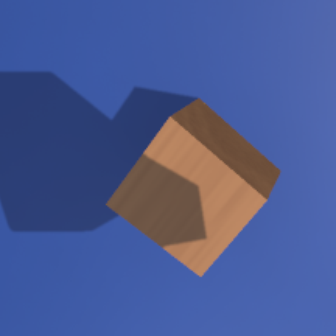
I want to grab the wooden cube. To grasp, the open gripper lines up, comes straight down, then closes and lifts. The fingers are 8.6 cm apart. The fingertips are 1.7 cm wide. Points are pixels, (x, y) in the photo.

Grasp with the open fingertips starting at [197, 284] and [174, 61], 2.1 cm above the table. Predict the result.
It's held firmly, and lifts cleanly.
